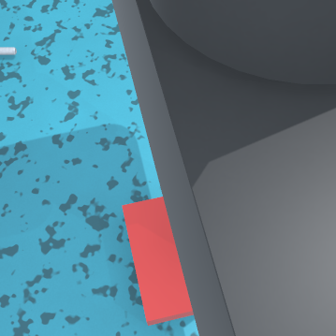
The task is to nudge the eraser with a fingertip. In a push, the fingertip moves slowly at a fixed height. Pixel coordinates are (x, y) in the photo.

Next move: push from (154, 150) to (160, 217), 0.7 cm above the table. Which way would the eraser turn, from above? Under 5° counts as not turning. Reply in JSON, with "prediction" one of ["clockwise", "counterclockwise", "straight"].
{"prediction": "straight"}
